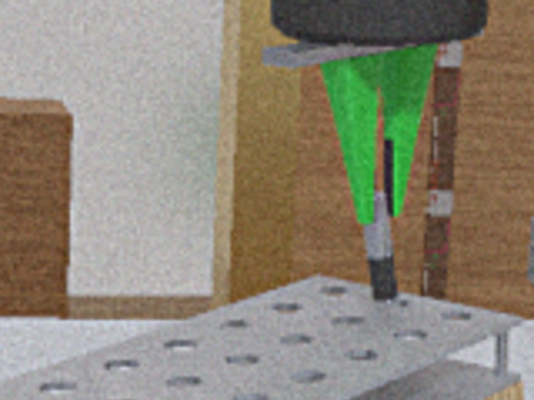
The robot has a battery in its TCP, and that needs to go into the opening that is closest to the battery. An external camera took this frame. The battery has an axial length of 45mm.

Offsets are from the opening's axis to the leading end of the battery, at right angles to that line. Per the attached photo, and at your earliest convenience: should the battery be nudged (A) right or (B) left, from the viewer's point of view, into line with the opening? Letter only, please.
A
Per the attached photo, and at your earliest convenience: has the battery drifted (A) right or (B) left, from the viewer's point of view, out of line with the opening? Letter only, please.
B
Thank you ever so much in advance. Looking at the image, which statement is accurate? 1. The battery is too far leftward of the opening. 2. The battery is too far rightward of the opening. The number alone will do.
1
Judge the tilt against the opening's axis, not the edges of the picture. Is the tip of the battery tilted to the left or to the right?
The tip is tilted to the right.
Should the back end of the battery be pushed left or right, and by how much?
Right, 7.1°
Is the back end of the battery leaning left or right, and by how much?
Left, 7.1°
